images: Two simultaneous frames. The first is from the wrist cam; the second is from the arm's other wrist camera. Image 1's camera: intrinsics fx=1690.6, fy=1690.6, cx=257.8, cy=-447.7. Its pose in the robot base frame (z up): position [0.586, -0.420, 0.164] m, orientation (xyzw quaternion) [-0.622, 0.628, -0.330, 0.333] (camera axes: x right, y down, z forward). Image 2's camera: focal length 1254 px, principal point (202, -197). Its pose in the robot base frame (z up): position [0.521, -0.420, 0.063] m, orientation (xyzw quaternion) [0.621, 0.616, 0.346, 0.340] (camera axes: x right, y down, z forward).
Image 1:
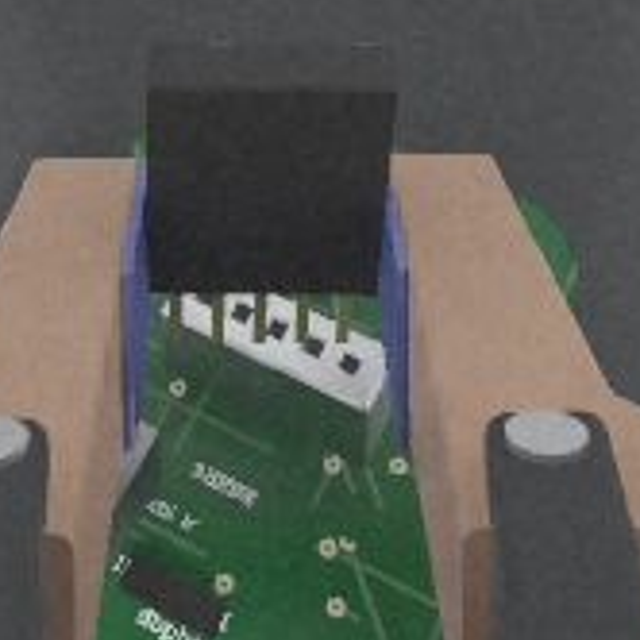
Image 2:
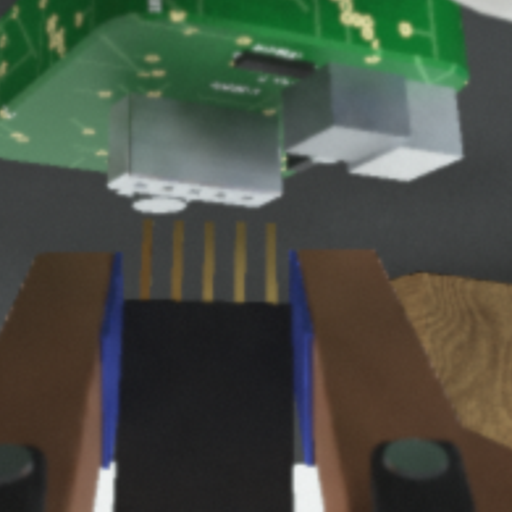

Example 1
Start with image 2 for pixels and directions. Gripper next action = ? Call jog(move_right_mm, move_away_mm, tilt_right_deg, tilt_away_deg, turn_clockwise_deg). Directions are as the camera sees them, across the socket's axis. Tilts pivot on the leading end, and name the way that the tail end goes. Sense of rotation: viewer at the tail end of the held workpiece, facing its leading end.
jog(-1.6, 3.4, 2, -3, 28)
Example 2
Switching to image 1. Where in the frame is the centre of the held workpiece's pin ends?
(259, 337)
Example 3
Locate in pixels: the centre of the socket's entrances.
(276, 328)
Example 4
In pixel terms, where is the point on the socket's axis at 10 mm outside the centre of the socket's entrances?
(276, 260)
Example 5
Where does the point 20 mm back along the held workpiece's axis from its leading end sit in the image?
(266, 181)
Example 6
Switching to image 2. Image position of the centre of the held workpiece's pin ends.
(209, 222)
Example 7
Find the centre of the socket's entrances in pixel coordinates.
(196, 192)
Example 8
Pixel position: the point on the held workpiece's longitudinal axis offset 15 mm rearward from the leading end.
(206, 366)
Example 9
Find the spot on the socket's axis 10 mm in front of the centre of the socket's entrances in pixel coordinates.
(196, 281)
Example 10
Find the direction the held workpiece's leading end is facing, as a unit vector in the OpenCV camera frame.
[0.03, -0.87, 0.49]
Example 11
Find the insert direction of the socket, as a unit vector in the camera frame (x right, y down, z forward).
[-0.01, -0.85, 0.53]
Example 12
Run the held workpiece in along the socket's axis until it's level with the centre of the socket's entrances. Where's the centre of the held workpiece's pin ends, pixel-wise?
(209, 184)
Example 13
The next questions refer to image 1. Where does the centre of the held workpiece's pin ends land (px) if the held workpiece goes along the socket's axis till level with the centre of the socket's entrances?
(259, 365)
